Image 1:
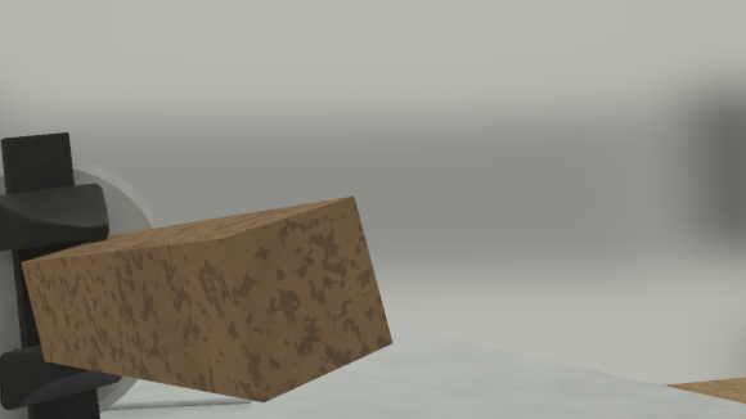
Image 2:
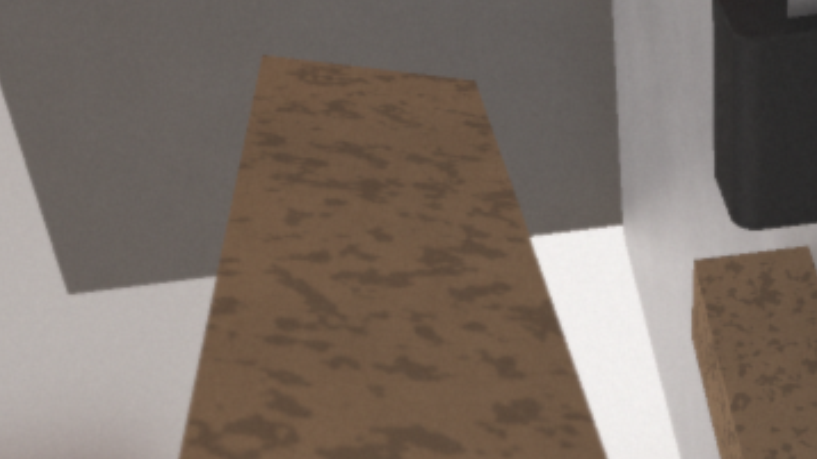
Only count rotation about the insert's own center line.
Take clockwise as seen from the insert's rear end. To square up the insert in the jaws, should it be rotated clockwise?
No

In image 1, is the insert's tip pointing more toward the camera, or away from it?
Toward

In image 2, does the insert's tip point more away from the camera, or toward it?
Away

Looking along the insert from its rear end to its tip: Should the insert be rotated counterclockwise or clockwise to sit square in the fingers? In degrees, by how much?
7.2° counterclockwise

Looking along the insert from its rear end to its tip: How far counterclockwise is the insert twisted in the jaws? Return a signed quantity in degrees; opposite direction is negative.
-7.2

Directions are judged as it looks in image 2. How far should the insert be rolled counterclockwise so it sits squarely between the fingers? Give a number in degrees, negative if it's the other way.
7.2
